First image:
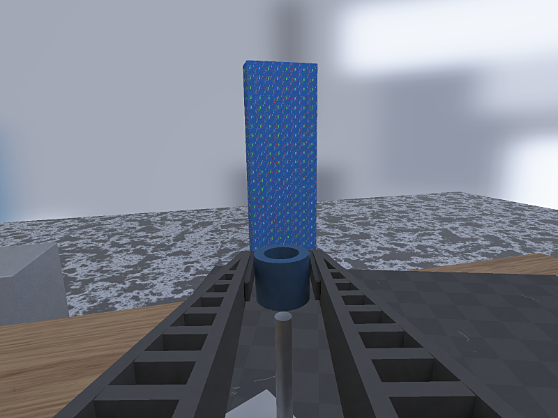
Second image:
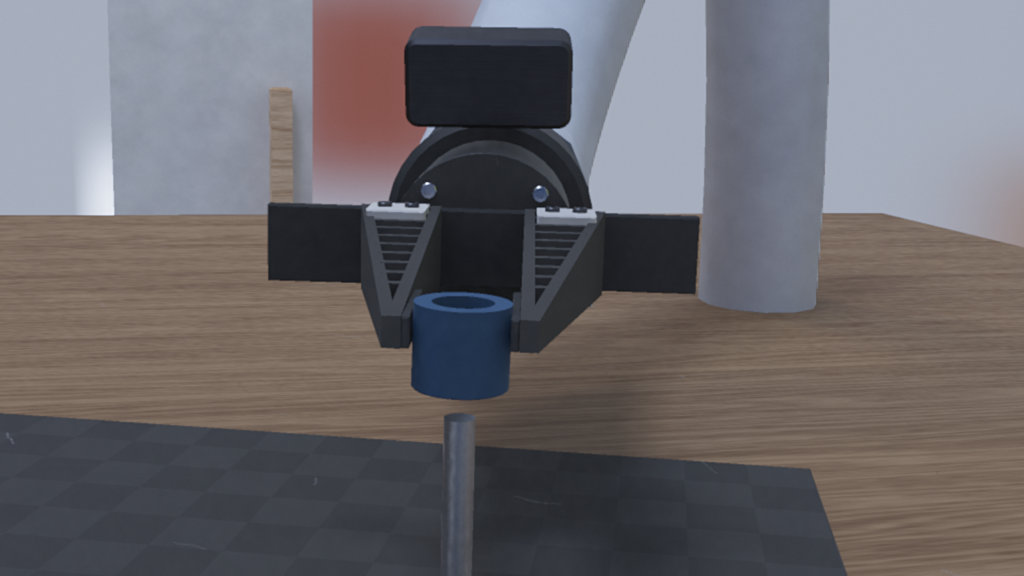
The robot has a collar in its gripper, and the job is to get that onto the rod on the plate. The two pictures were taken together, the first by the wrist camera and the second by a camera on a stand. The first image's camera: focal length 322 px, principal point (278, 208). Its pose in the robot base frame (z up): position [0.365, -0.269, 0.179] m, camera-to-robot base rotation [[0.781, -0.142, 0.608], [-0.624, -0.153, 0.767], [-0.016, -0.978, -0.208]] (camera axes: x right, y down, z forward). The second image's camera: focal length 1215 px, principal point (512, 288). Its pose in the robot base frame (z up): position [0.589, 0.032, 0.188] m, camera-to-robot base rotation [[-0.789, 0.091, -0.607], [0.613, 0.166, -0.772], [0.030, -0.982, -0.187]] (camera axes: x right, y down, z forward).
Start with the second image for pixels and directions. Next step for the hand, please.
It's lined up and straight, so push it straight on.
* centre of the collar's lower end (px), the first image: (282, 297)
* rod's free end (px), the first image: (283, 316)
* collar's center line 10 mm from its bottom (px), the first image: (282, 274)
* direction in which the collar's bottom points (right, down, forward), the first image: [0.03, 0.98, 0.21]
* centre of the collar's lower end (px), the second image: (459, 386)
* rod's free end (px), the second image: (459, 417)
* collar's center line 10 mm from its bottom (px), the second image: (461, 342)
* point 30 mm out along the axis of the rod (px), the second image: (462, 283)
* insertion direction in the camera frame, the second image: [-0.03, 0.98, 0.19]
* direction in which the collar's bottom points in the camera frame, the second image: [-0.05, 0.98, 0.19]
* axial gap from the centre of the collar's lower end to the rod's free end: 7.4 mm
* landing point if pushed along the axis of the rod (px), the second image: (459, 419)
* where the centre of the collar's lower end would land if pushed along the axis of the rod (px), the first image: (283, 314)
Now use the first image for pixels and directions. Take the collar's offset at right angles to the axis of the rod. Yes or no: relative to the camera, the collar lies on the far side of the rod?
Yes
